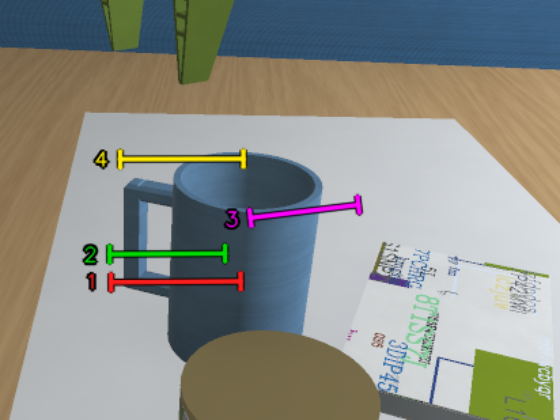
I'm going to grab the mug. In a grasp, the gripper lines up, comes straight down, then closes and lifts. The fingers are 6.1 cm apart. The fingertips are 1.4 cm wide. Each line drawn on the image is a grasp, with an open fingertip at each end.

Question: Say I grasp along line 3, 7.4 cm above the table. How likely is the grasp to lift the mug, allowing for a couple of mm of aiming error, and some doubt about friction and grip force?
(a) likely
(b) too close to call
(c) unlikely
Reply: a
